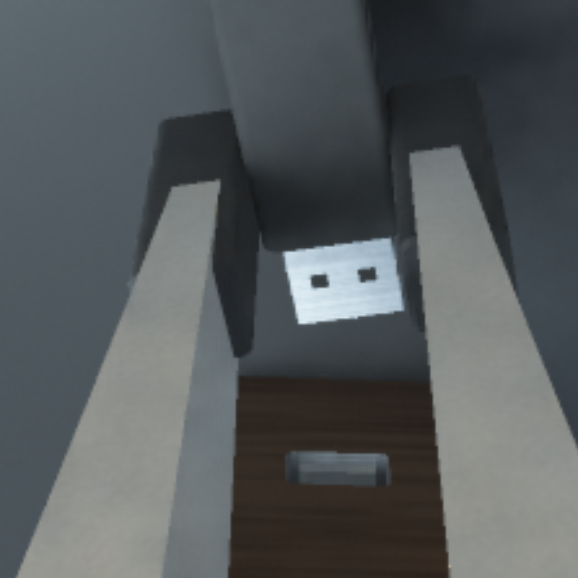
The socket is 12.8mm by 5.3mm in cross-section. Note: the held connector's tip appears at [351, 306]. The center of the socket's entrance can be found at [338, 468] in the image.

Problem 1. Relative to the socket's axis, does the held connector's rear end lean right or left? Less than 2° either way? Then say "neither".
Left

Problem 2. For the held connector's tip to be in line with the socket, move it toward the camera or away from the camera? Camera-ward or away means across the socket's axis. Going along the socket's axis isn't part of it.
Away

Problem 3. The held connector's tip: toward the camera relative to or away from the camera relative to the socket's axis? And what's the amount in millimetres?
Toward, 4 mm

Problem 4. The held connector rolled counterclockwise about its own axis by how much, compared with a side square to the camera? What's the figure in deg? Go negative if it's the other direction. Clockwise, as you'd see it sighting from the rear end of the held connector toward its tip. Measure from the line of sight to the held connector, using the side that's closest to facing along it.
-6

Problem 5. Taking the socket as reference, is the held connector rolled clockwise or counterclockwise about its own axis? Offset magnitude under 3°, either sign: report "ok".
ok

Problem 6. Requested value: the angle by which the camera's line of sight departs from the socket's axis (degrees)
44°

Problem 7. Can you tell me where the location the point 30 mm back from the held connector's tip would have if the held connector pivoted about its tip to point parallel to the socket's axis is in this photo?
[364, 76]
